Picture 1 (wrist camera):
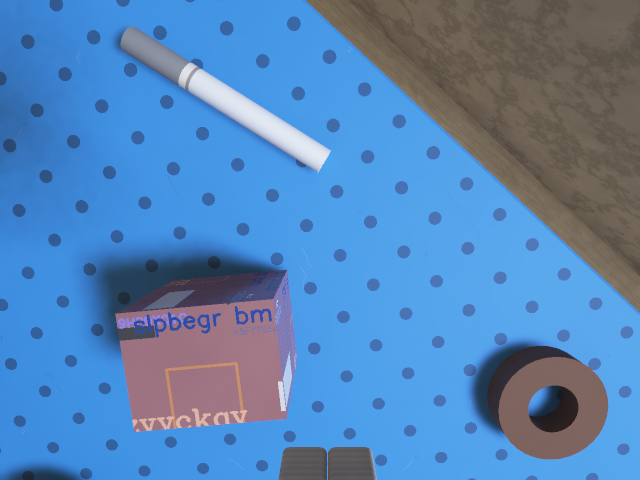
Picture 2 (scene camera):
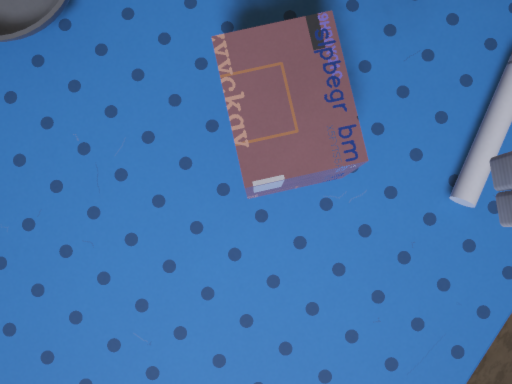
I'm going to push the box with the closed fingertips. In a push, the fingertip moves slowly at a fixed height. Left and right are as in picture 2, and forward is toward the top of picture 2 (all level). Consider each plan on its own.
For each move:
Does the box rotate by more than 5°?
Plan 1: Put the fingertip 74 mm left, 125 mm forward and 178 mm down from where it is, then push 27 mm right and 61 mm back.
No
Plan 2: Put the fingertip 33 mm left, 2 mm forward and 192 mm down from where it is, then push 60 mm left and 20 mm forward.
Yes
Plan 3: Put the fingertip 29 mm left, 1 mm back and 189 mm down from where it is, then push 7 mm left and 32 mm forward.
No
